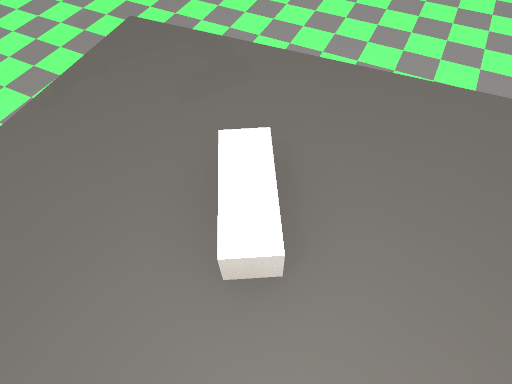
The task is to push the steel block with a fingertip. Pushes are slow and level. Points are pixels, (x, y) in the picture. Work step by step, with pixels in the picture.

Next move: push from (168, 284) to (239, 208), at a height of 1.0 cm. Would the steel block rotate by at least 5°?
Center of mass: (248, 198)
The line of the push goes through the center of mass.
The fingertip meets that side 48° from head-on, so it slides along it, and the force ends up right of the center of mass.
That turns it counterclockwise.
Answer: Yes.
